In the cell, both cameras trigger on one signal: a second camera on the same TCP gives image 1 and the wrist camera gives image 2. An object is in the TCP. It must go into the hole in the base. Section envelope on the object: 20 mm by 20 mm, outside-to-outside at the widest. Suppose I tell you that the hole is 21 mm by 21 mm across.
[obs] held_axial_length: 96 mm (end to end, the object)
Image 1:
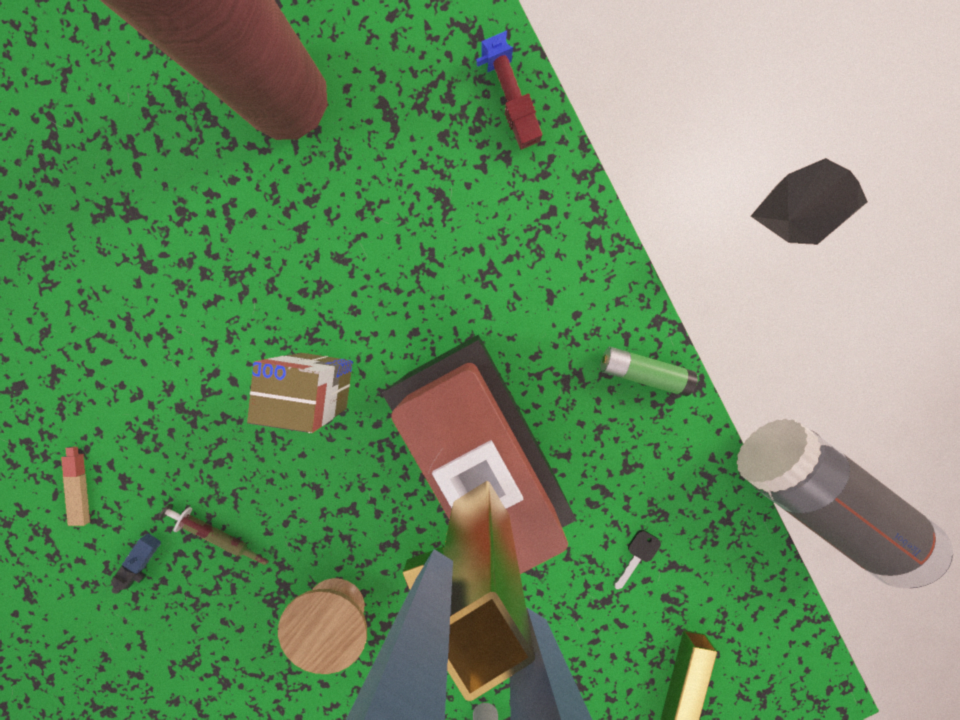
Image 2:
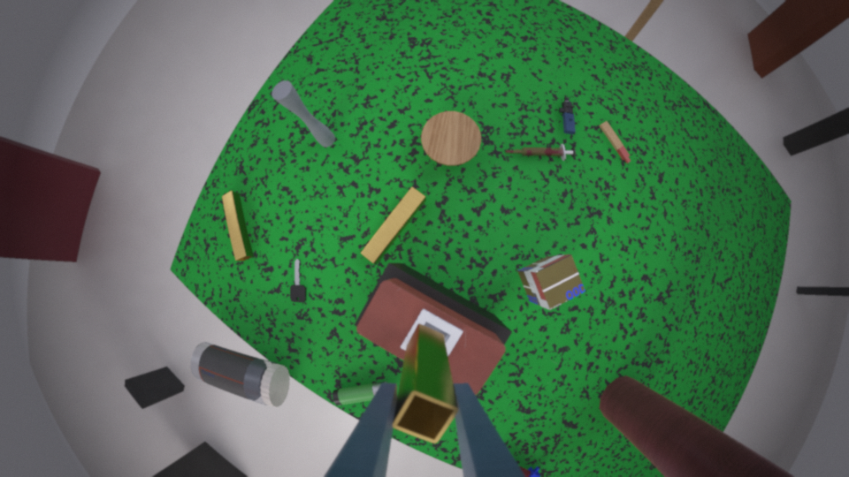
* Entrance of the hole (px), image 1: (477, 486)
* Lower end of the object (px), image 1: (481, 509)
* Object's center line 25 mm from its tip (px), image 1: (481, 530)
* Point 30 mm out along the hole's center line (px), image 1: (477, 514)
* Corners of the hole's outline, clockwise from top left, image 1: (449, 478), (486, 459), (506, 494), (469, 514)
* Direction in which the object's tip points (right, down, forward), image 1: [0.00, 0.00, 1.00]
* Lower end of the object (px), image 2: (425, 341)
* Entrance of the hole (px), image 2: (431, 340)
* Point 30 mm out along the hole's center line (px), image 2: (429, 351)
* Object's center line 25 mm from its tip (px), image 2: (425, 354)
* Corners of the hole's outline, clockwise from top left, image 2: (426, 321), (451, 335), (436, 358), (412, 344)
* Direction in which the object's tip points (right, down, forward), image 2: [0.00, 0.00, 1.00]
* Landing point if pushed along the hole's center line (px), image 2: (426, 336)
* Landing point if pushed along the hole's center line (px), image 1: (480, 495)
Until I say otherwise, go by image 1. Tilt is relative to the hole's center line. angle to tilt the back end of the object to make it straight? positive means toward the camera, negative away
-6°
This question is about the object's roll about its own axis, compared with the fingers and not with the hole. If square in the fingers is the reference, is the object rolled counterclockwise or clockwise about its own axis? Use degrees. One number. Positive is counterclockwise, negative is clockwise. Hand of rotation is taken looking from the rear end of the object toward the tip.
-26
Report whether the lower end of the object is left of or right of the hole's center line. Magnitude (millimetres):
1 mm right
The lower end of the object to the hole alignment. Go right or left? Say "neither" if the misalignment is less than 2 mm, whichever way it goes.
neither
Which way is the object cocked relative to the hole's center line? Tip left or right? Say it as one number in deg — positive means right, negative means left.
0
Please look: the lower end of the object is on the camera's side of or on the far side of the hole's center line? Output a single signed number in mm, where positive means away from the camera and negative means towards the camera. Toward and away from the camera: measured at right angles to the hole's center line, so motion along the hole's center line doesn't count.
+5
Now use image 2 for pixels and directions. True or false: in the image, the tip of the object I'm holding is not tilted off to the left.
False
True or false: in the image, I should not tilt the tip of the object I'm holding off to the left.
True
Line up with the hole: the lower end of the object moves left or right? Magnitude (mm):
4 mm right
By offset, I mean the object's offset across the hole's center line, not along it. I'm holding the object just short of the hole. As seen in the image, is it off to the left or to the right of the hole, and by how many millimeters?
To the left, 4 mm
